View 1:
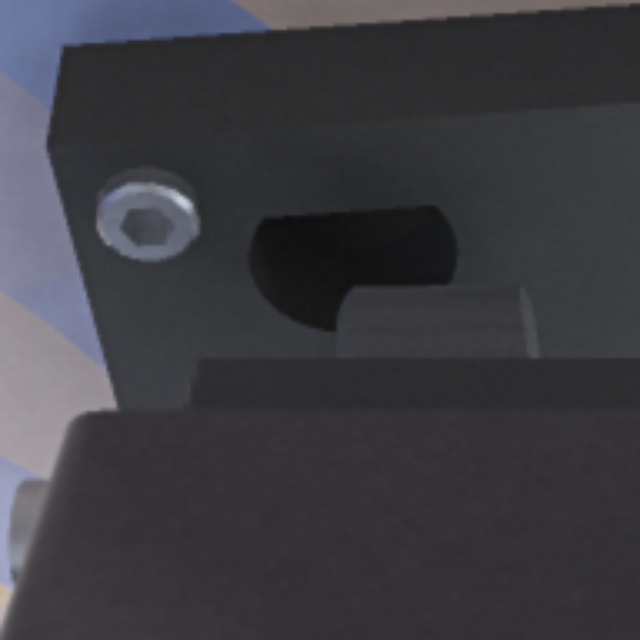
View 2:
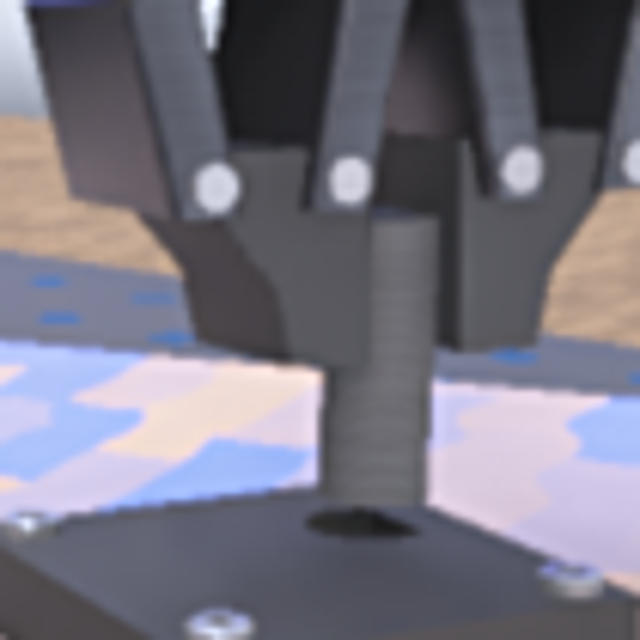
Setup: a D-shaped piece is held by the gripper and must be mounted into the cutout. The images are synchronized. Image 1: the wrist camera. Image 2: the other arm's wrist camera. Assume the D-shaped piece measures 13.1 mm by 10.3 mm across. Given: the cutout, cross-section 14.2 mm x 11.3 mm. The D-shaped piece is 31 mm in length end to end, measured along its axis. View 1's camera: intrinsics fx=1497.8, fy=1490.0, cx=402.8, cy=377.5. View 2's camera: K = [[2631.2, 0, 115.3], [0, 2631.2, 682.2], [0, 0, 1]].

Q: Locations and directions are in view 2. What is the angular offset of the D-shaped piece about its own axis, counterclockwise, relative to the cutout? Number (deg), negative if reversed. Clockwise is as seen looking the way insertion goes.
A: -3
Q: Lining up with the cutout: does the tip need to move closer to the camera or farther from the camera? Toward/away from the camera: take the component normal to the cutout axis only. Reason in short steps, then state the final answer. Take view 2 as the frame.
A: View 2: tip at (374, 493), cutout at (365, 523)
View 1: tip at (435, 327), cutout at (353, 259)
Let g be the gap along the axis, d the offset away from view 2's camera, and s the offset to the right in view 2
s ≈ 0.9 mm
In view 2 it looks 3.3 mm out along the axis: 0.96 g + 0.26 d = 3.3
In view 1 it looks 5.2 mm across the axis (right is positive): -0.86 d + 0.51 s = 5.2
Solving: g = 4.9 mm, d = -5.5 mm
Final answer: Farther
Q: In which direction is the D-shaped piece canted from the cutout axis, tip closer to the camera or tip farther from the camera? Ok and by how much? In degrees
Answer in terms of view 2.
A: Closer, 2°
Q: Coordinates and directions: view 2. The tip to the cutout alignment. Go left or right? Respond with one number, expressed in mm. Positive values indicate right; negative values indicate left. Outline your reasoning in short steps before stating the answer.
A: Tip at (374, 493), cutout at (365, 523)
Gap along the axis ≈ 4.9 mm
Pushed straight in, it lands at (373, 536)
Its miss has a component of 8.1 px right
Scale that way ≈ 8.91 px/mm
Offset = 8.1 / 8.91 = 0.9 mm
Final answer: -0.9
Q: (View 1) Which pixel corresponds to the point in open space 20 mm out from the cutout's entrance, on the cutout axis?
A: (366, 487)
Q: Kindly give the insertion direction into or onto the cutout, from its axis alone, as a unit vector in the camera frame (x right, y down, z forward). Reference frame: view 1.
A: [-0.06, -0.72, 0.69]
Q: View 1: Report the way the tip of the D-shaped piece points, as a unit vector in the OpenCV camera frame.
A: [-0.03, -0.72, 0.70]
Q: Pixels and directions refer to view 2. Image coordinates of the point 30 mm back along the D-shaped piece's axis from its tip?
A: (384, 221)
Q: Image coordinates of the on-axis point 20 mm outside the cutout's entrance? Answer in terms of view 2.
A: (372, 349)
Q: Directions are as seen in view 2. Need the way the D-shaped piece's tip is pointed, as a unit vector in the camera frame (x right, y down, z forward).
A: [-0.01, 0.96, 0.29]
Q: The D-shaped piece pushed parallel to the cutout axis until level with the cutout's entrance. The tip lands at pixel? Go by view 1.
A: (429, 277)
